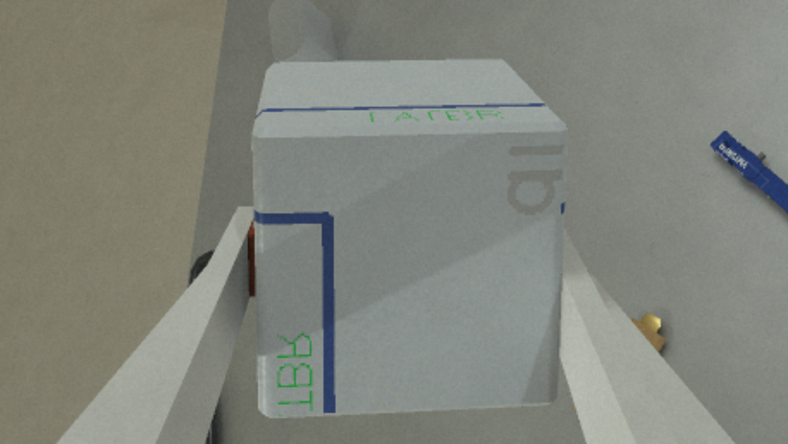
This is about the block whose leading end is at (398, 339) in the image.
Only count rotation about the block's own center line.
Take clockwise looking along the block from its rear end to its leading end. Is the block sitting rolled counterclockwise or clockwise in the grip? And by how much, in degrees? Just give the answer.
Counterclockwise, 4.9 degrees
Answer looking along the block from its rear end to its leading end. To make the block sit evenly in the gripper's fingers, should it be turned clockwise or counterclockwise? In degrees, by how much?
Clockwise, 4.9 degrees
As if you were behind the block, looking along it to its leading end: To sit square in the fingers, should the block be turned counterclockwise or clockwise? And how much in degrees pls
Clockwise, 4.9 degrees
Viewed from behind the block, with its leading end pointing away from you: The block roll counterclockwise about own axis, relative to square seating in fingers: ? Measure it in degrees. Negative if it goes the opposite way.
+4.9
